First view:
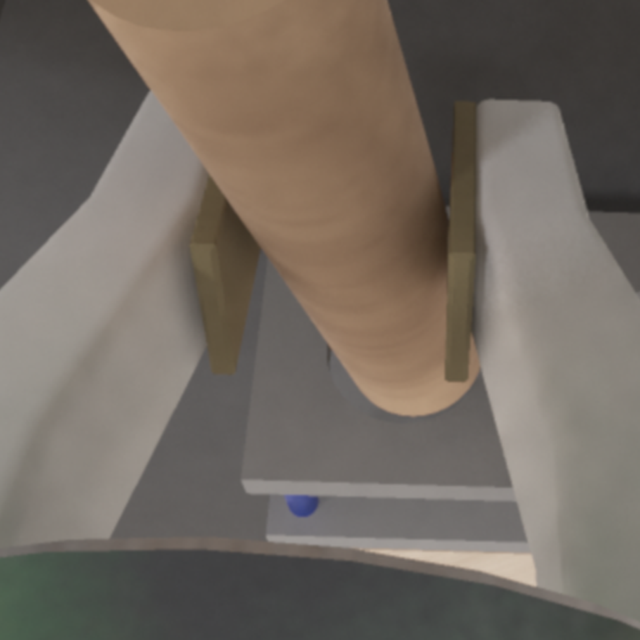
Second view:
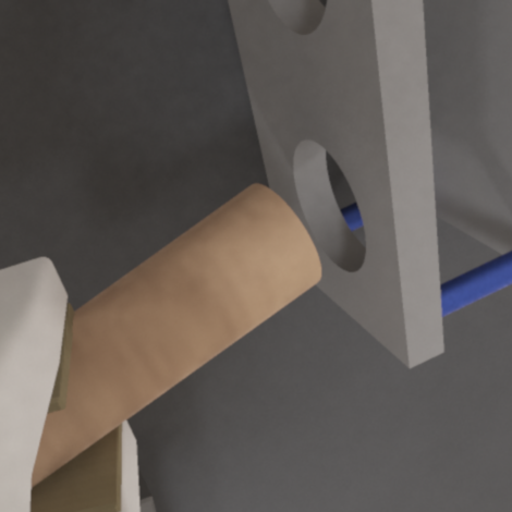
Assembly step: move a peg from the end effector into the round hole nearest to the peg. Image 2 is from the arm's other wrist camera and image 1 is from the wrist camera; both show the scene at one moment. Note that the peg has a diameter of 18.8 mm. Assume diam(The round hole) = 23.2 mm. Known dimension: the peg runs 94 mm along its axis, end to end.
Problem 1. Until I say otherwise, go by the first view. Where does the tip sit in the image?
[415, 348]
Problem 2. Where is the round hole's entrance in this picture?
[405, 348]
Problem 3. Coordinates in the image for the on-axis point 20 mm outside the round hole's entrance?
[403, 287]
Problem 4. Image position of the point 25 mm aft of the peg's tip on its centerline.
[385, 285]
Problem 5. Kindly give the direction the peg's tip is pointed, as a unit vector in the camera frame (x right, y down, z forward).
[0.10, 0.39, 0.91]
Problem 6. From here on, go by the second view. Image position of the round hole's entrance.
[327, 208]
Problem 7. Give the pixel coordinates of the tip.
[283, 234]
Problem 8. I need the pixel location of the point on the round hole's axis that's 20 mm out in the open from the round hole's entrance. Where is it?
[219, 260]
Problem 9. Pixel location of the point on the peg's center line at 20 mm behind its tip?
[182, 307]
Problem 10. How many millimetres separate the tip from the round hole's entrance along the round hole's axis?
10.0 mm
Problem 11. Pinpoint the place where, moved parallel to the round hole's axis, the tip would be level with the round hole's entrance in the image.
[339, 207]
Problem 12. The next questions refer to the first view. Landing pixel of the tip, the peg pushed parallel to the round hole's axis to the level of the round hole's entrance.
[416, 376]
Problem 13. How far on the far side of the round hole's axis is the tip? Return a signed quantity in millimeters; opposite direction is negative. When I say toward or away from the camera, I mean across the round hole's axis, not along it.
-4.5
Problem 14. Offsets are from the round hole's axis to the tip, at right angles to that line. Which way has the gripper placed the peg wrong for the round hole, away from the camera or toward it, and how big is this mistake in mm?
Toward the camera, 4.5 mm.
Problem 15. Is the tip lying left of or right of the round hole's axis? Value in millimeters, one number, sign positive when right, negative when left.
1.5
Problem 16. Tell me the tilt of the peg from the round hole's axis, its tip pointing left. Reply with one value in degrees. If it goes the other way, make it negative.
-8
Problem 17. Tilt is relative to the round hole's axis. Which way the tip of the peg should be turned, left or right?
It should be turned to the left.
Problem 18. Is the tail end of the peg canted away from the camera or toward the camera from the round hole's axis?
toward
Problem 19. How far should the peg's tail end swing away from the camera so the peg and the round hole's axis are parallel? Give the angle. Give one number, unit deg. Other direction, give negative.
6
